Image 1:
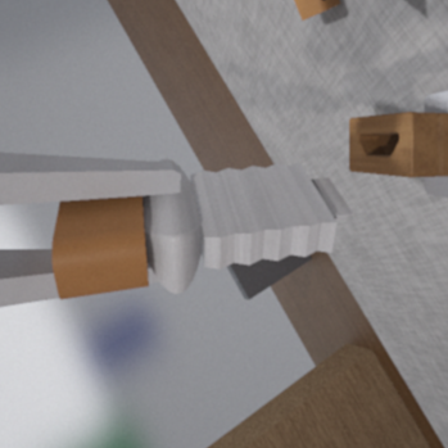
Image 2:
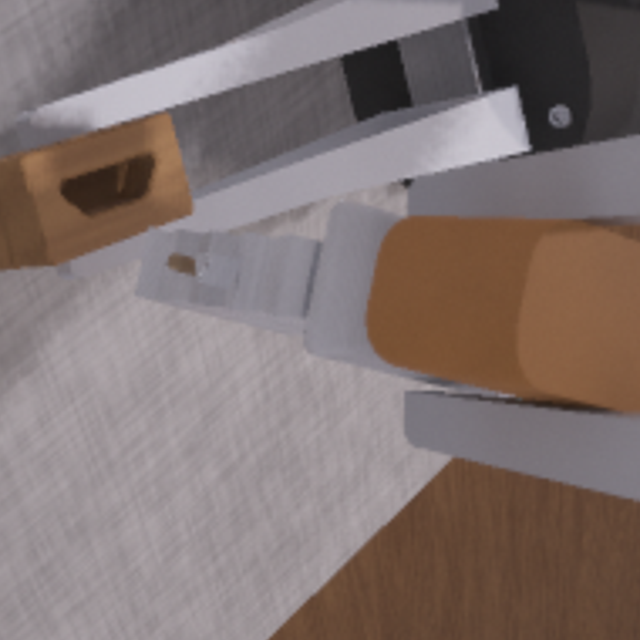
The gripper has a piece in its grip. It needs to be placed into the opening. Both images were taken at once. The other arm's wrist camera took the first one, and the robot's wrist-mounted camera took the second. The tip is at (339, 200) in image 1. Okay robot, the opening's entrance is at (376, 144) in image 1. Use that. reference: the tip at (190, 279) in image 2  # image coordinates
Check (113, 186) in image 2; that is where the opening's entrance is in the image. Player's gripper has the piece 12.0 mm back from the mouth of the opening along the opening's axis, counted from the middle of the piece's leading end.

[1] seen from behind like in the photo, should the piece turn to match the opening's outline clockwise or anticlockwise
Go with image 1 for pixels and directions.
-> anticlockwise
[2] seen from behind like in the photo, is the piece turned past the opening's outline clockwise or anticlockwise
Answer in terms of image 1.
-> clockwise
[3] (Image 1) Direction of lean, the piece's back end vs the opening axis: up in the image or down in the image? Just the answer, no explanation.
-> Down
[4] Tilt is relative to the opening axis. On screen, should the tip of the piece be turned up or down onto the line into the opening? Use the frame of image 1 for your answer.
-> down
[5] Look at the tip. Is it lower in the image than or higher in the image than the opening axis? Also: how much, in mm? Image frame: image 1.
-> 15.3 mm lower
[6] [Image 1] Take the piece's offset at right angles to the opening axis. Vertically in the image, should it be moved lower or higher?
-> Higher
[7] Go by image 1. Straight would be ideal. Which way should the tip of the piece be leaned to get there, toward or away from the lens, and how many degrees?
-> Away from the lens, 7°
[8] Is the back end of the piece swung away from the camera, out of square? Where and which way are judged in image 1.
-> Yes
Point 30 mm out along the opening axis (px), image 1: (279, 144)
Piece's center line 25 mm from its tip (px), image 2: (308, 292)
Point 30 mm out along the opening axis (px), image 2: (254, 162)
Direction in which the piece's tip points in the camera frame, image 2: [-0.46, -0.06, 0.89]
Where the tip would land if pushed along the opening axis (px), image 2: (138, 282)
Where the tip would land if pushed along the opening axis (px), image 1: (376, 198)
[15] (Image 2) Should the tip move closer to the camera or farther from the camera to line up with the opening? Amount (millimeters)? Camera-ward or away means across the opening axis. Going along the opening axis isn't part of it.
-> 2.7 mm closer
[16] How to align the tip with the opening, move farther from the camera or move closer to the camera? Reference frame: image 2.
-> Closer
